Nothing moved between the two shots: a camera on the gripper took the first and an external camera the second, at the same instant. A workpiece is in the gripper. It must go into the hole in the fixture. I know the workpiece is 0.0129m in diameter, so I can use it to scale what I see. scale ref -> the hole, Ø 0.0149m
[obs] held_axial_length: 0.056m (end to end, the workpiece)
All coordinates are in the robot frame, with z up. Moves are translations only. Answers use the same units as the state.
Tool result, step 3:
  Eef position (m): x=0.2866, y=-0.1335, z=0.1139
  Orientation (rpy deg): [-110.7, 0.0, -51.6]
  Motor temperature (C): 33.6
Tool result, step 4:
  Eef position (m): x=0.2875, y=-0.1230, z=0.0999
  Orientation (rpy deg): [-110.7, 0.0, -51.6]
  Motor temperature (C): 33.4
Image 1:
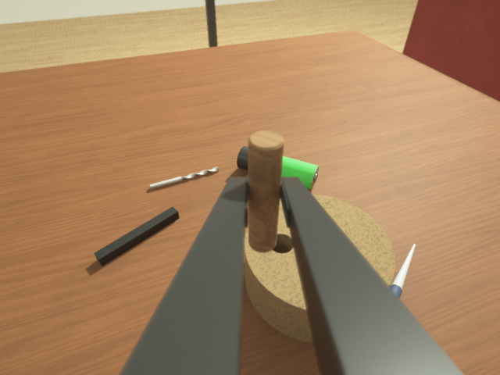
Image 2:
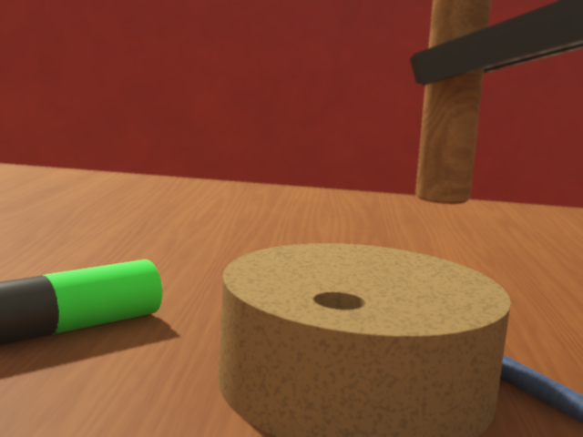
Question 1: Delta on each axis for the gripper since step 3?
x=0.0009, y=0.0105, z=-0.0140

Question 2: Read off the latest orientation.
[-110.7, 0.0, -51.6]

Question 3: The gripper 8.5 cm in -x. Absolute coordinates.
x=0.2025, y=-0.1230, z=0.0999
